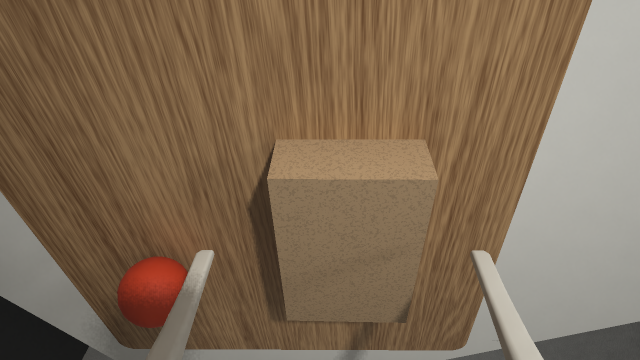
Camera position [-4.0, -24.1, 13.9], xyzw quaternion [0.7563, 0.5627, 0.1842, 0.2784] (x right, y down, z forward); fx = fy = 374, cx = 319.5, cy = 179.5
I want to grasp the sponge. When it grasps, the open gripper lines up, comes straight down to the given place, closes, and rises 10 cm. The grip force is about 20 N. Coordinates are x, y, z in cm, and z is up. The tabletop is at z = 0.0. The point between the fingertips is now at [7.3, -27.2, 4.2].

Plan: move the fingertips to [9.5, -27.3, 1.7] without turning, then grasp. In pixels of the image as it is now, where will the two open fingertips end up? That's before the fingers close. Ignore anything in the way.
[246, 242] and [457, 242]

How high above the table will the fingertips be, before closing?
1.7 cm

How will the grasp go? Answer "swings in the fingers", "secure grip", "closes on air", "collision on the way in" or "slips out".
secure grip
